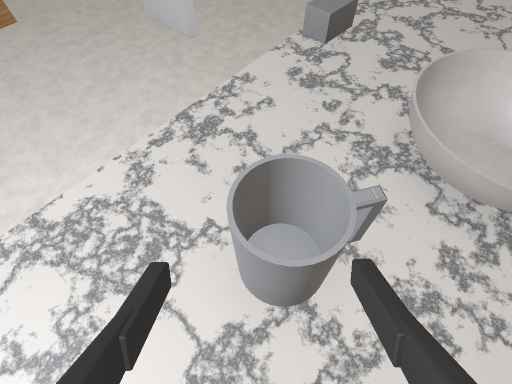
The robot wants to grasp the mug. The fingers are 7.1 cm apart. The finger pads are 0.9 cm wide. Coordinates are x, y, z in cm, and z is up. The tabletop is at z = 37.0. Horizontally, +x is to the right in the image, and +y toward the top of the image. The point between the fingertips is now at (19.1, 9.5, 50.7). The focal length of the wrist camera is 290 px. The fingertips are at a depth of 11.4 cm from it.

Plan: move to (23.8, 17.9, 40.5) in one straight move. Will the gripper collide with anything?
Yes.

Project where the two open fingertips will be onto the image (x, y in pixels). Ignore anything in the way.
(273, 212) and (358, 210)

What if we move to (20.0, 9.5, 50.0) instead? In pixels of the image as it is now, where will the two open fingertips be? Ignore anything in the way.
(195, 279) and (367, 276)

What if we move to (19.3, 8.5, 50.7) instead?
(169, 300) and (358, 297)
